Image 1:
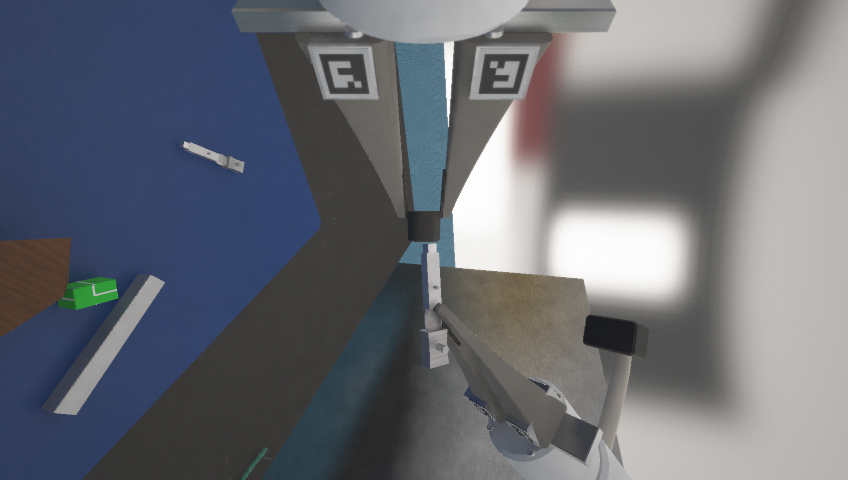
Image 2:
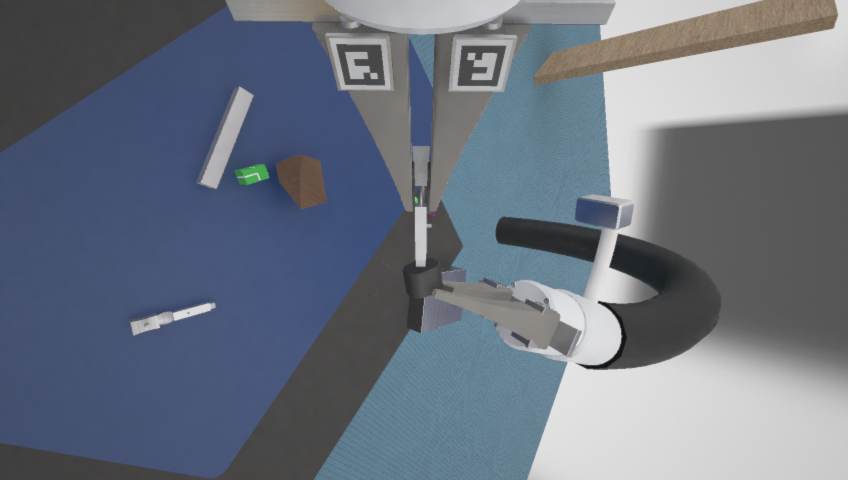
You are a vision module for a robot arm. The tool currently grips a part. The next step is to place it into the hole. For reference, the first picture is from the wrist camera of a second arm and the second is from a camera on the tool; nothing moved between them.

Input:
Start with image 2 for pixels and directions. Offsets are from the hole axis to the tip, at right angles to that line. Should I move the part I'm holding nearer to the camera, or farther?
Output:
I should move it farther.
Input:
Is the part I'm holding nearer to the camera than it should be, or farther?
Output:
It's nearer than it should be.
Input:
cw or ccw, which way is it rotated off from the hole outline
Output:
cw
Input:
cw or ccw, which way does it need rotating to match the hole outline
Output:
ccw
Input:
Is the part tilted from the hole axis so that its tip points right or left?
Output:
Left
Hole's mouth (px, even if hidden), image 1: (423, 239)
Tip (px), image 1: (429, 243)
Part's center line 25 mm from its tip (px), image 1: (431, 288)
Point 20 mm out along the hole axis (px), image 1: (423, 275)
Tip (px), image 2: (420, 264)
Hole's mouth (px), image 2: (421, 265)
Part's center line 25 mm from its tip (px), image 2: (420, 224)
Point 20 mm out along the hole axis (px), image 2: (416, 234)
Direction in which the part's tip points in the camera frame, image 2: [-0.01, 0.94, 0.35]
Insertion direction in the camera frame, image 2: [0.13, 0.92, 0.38]
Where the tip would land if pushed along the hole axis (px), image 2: (421, 268)
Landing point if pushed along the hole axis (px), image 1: (429, 239)
